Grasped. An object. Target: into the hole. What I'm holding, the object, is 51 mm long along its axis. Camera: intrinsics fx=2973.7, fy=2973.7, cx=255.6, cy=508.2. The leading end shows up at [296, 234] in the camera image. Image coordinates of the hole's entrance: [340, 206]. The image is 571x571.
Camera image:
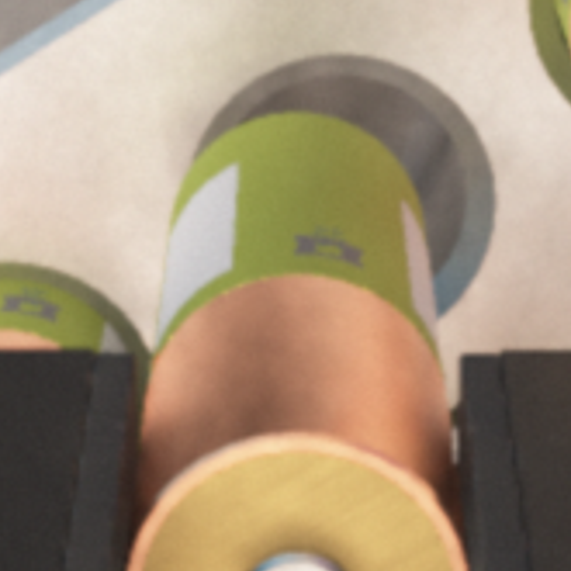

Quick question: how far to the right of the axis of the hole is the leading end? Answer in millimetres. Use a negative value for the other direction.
-2.5
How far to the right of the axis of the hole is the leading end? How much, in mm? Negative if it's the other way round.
-2.5
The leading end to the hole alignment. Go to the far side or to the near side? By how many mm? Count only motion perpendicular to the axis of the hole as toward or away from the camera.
Near side, 0.2 mm
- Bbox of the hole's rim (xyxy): [212, 82, 467, 327]
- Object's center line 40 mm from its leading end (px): [297, 506]
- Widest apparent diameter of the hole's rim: 256 px
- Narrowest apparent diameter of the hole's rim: 245 px
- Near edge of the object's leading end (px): [293, 110]
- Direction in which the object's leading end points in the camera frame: [0.01, -0.38, 0.92]
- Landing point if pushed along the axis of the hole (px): [296, 210]
